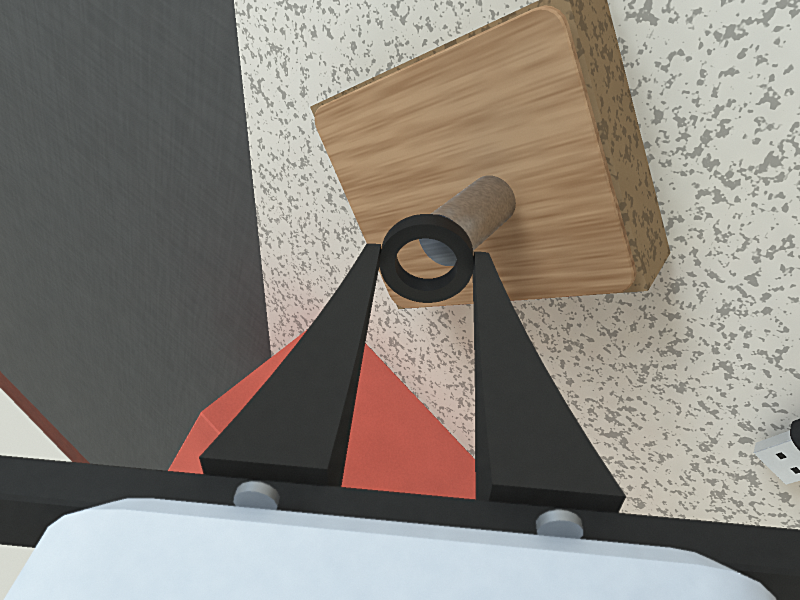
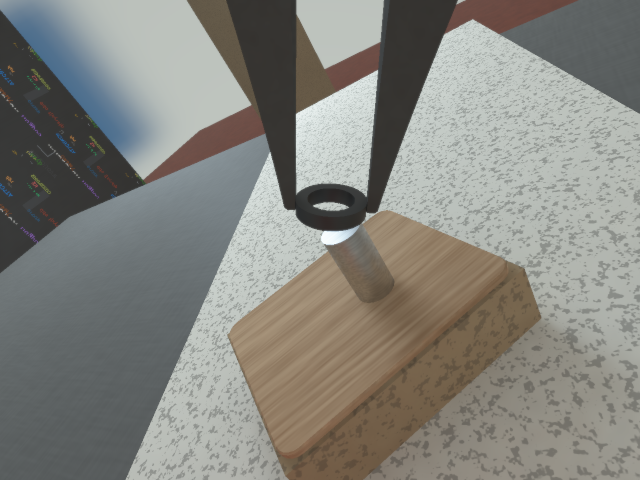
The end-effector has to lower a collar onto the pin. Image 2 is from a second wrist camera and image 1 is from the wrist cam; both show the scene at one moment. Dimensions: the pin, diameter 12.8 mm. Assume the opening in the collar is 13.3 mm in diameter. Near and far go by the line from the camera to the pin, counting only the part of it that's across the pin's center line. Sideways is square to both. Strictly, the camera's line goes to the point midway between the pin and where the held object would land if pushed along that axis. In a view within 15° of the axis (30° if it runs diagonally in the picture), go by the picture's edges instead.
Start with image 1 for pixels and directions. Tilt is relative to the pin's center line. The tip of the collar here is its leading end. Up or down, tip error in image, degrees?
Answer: Up 23.2°
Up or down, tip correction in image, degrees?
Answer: Down 23.2°
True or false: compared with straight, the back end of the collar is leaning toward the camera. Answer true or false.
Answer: true
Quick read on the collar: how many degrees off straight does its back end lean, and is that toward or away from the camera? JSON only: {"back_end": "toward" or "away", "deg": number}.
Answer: {"back_end": "toward", "deg": 19.7}
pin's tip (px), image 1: (441,240)
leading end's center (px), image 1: (427,253)
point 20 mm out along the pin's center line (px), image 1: (390,282)
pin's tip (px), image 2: (340,229)
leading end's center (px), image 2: (330,213)
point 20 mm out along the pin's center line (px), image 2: (306,173)
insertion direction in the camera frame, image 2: [0.48, 0.74, 0.47]
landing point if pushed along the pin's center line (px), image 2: (340,230)
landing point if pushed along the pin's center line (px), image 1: (442,241)
